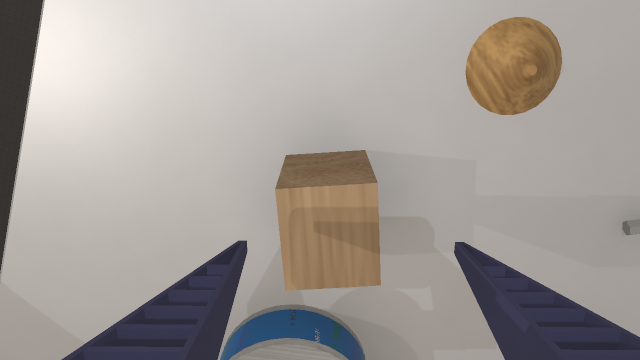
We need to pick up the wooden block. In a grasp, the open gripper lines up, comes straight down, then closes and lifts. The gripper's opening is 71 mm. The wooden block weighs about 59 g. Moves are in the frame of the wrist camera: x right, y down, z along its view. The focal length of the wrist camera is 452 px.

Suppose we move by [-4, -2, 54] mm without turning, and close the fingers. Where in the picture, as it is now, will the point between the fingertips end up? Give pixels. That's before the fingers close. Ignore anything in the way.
[335, 224]

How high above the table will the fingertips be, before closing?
28 mm

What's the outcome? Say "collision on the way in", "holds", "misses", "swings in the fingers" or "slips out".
holds
